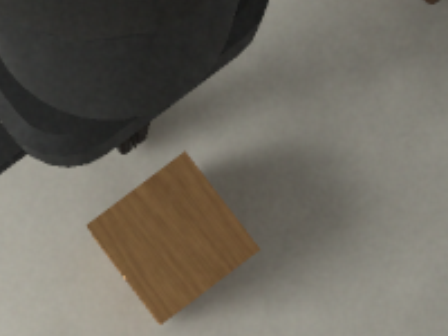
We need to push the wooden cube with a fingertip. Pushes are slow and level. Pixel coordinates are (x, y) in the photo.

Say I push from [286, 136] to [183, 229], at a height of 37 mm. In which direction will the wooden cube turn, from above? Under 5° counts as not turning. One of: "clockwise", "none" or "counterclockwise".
none
